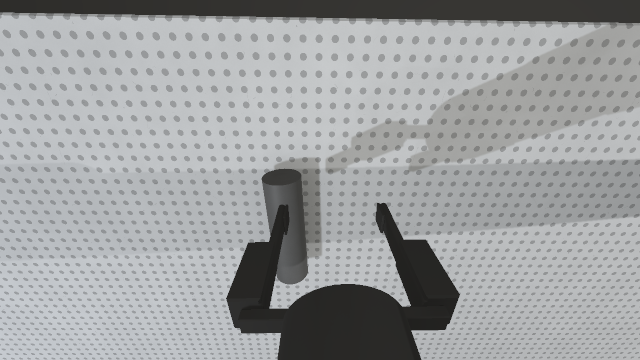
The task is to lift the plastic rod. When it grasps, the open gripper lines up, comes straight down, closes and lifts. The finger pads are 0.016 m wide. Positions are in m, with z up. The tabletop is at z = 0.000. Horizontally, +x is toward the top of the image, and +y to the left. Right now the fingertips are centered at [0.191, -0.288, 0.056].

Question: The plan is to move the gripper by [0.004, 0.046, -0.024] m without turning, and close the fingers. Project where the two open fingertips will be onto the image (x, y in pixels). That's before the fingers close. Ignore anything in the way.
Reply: [240, 194] and [319, 192]

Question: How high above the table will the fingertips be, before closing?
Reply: 0.032 m

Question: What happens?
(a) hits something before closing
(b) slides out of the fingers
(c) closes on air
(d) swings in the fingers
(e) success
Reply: b

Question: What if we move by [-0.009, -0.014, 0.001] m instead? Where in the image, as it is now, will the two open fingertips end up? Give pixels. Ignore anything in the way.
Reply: [306, 223] and [392, 221]

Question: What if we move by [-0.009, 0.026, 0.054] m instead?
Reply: [238, 273] and [352, 271]

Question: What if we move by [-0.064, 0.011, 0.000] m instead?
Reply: [280, 269] and [356, 268]

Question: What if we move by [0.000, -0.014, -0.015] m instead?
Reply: [307, 202] and [388, 201]

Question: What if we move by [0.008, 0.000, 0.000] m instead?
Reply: [288, 204] and [377, 203]

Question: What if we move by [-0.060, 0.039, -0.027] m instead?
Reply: [257, 247] and [326, 245]

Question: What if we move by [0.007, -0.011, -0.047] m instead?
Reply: [305, 179] and [377, 178]
